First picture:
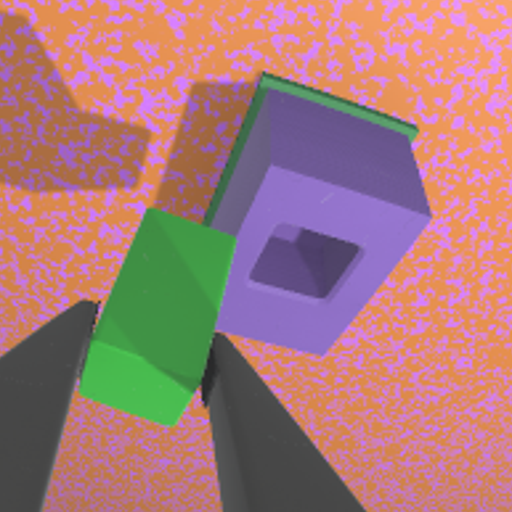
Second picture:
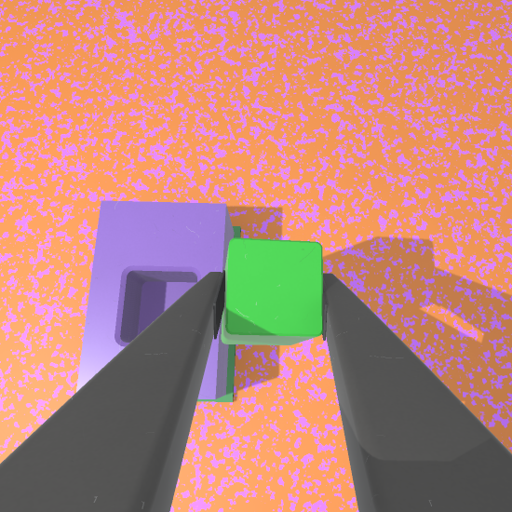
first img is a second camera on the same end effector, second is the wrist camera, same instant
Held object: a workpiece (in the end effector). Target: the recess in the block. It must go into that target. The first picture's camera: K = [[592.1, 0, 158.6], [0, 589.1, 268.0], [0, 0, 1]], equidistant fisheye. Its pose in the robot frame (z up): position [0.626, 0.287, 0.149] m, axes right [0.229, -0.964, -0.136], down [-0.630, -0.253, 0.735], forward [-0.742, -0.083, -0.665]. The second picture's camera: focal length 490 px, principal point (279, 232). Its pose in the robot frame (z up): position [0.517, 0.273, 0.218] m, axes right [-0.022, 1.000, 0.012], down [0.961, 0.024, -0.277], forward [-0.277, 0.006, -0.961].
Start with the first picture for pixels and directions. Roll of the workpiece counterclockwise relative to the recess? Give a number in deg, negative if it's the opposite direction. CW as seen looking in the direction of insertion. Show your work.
Across its leading end, its midline runs from (139, 237) to (222, 266)
Matched to the recess, that would run from (140, 237) to (222, 267)
So it's rolled about 1° counterclockwise
Answer: +1

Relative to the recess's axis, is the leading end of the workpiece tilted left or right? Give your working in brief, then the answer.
Leading end at (181, 252)
50 mm back along its center line: (137, 380)
If it were straight, that would be at (160, 387)
The difference has a component of 22.4 px left
At about 3.76 px/mm, that's 22.4 / 3.76 = 6.0 mm
Its rear end leans asin(6.0 / 50) = 7° that way, so its leading end points right
Answer: Right

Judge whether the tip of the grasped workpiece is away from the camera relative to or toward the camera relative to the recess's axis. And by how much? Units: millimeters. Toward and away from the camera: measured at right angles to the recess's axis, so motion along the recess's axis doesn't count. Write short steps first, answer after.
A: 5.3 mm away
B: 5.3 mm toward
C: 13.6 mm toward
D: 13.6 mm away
The first picture: leading end at (181, 252), recess at (303, 267)
The second picture: leading end at (258, 307), recess at (158, 305)
Let g be the gap along the axis, d the offset away from the first picture's camera, and s the offset to the right in the first picture
s ≈ -40.2 mm
In the first picture it looks -6.3 mm out along the axis: 0.73 g + 0.67 d + 0.09 s = -6.3
In the second picture it looks -19.4 mm across the axis (down is positive): -0.7 d + 0.72 s = -19.4
Solving: g = 8.8 mm, d = -13.6 mm
Answer: C

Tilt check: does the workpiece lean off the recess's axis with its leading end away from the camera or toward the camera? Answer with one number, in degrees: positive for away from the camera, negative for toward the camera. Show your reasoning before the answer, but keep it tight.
Leading end at (181, 252)
50 mm back along its center line: (137, 380)
If it were straight, that would be at (160, 387)
The difference has a component of 3.8 px toward the camera
At about 1.98 px/mm, that's 3.8 / 1.98 = 1.9 mm
Its rear end leans asin(1.9 / 50) = 2° that way, so its leading end points away from the camera
Answer: +2
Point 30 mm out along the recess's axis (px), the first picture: (305, 338)
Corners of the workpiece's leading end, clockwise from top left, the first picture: (149, 206), (236, 237), (210, 293), (131, 265)
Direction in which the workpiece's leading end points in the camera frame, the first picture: [0.26, -0.70, 0.67]
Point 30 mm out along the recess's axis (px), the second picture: (139, 294)
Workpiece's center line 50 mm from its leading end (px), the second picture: (274, 287)
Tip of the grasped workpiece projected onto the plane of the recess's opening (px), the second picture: (259, 310)
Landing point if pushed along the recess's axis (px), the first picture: (184, 232)

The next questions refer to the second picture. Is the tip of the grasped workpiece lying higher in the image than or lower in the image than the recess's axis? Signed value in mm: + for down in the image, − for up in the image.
+2.0
